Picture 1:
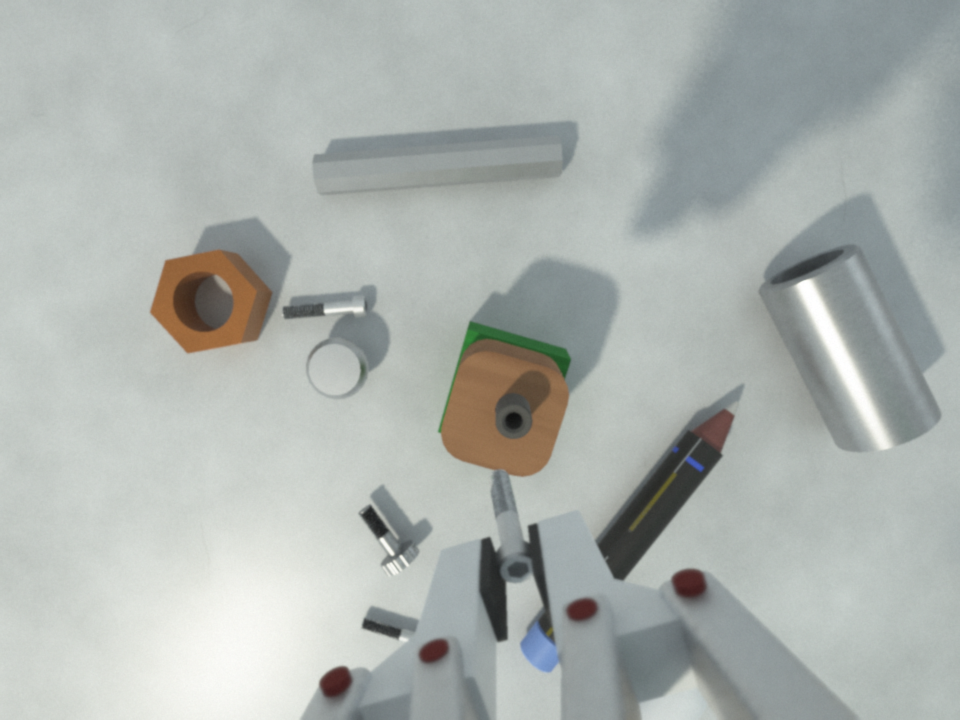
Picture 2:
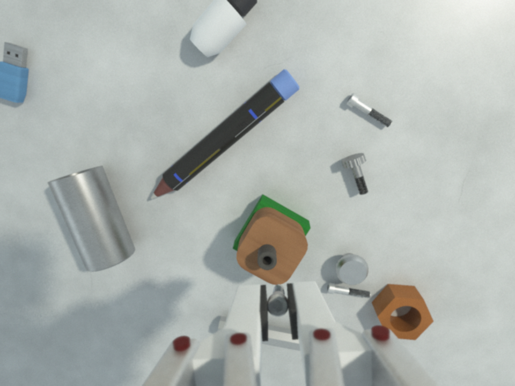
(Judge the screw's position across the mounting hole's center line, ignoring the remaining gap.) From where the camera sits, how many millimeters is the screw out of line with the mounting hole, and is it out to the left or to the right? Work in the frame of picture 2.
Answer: 5 mm, to the right
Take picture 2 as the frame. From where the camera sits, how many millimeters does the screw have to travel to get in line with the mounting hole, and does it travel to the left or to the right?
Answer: 5 mm, to the left
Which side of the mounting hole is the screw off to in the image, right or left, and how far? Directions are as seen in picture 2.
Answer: Right, 5 mm
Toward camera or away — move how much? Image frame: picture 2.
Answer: 1 mm away from the camera.
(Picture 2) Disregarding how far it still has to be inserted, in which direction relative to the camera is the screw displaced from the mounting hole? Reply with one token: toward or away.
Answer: toward
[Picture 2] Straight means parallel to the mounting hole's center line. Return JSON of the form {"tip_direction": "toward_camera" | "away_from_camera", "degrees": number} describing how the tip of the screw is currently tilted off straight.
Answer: {"tip_direction": "away_from_camera", "degrees": 15.9}
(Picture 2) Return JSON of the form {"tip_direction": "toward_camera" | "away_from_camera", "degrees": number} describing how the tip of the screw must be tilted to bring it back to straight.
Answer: {"tip_direction": "toward_camera", "degrees": 15.9}
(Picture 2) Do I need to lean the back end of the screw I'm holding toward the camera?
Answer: No.
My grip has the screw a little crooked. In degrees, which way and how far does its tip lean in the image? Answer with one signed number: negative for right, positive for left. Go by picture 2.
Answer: -2.6°
